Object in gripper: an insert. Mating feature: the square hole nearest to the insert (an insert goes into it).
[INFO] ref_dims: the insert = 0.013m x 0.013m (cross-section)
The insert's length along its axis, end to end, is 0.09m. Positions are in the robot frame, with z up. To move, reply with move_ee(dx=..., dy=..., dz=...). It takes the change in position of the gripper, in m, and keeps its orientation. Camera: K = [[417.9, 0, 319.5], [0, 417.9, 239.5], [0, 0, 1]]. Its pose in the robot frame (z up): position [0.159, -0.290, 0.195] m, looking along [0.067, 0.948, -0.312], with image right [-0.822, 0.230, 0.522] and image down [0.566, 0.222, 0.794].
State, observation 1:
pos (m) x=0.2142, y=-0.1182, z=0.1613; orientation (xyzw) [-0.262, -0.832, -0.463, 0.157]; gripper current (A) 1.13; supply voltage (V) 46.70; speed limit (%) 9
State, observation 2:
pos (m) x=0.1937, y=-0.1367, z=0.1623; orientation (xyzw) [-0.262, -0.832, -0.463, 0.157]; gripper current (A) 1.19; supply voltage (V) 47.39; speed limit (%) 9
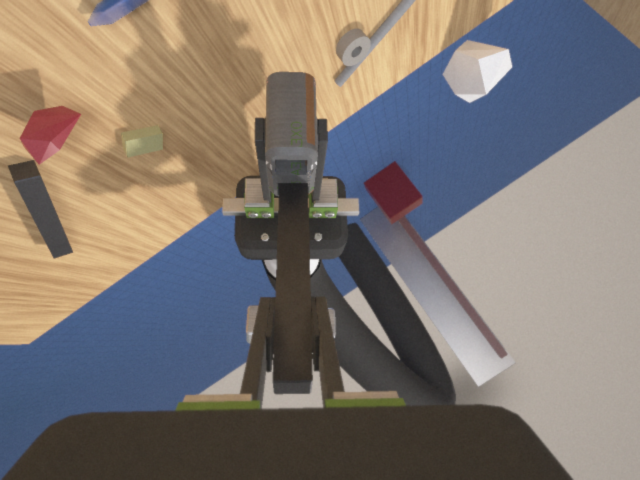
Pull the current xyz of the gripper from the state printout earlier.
x=0.1937, y=-0.1367, z=0.1623
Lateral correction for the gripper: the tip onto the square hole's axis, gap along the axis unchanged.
move_ee(dx=0.0014, dy=0.0014, dz=-0.0007)
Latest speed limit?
9%
